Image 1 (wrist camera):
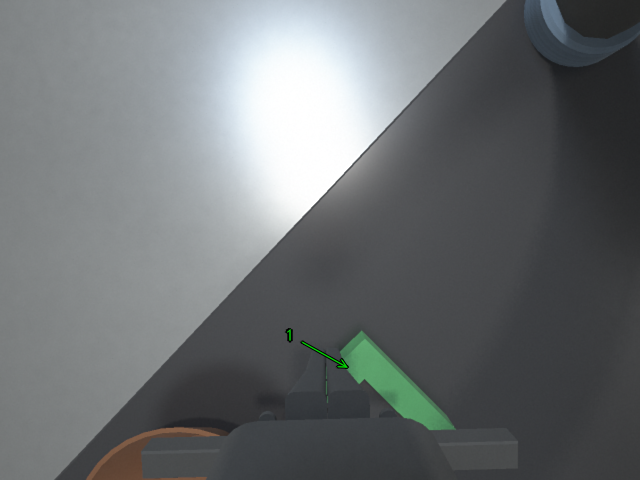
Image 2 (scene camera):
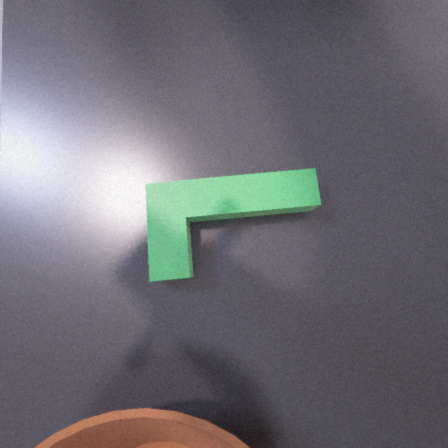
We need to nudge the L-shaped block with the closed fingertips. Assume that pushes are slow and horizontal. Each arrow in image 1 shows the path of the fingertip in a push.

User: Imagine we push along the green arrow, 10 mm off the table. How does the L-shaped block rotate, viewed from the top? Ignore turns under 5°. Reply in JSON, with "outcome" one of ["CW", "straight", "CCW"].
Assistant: {"outcome": "straight"}
